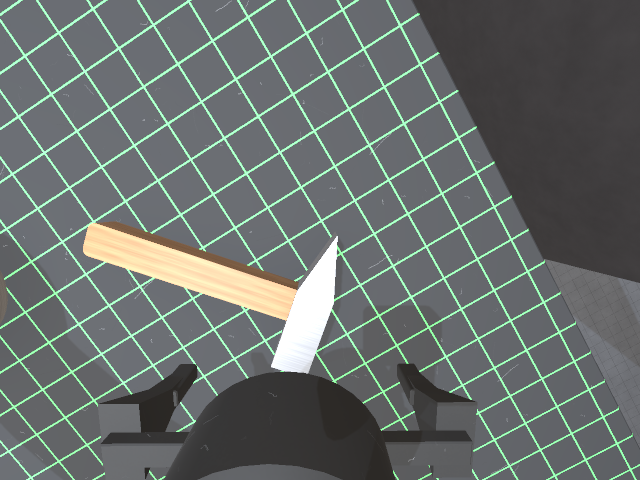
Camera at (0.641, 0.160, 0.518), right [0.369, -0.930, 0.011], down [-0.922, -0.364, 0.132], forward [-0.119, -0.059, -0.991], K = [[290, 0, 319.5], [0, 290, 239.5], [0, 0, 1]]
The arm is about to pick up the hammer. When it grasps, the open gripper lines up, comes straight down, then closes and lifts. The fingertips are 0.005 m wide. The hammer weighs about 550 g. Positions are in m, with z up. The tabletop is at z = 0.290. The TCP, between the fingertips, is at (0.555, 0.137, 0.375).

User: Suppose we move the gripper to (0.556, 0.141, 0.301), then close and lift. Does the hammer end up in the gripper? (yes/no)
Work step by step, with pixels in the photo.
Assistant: Open fingertips: (231, 312) and (366, 312)
Their height above the table: 0.011 m
Way in: clear.
The fingers overlap it by 0.017 m from their tips.
Width at the pads: 0.034 m
Once gripped, the pads press on it about 25° from head-on.
Weight: about 550 g
Center of mass: (298, 308), 0.004 m horizontally from the middle of where it's gripped
The pads can hold that.
Answer: yes
